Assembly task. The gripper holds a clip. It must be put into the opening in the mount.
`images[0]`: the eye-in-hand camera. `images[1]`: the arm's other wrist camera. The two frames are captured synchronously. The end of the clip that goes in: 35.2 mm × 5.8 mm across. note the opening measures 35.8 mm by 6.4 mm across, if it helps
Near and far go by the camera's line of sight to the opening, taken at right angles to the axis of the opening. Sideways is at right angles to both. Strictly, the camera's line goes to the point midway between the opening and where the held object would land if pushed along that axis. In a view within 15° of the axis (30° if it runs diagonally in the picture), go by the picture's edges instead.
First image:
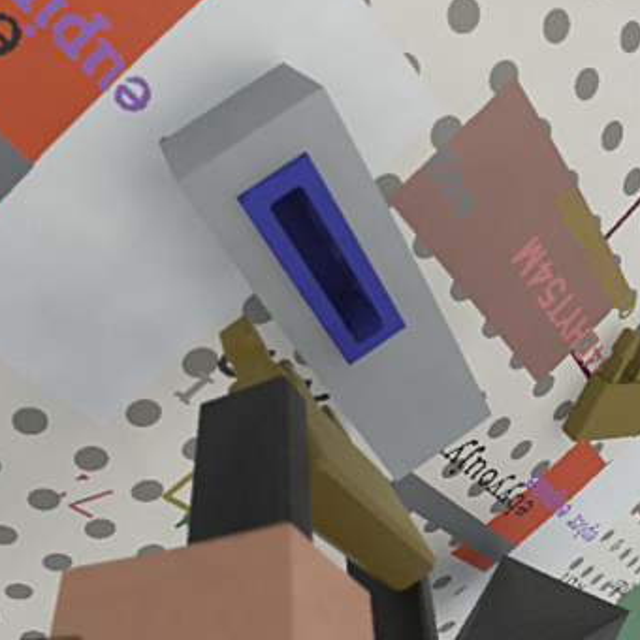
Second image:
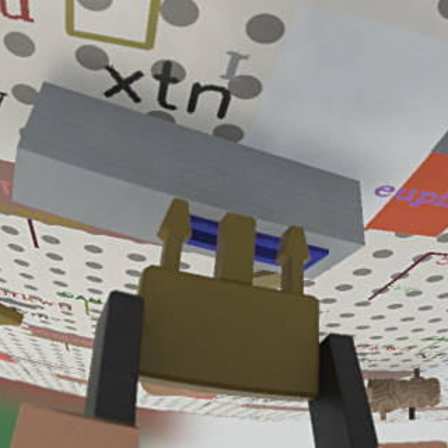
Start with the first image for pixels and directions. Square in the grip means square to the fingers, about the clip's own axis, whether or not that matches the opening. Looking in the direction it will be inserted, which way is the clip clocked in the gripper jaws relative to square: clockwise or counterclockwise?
Counterclockwise
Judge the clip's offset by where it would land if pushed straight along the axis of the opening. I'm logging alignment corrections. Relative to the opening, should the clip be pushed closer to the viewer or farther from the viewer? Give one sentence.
It should be pushed closer to the viewer.
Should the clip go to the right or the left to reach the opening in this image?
The right
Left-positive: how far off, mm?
18 mm
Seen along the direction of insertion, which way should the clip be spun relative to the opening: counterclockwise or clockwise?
It should be spun clockwise.
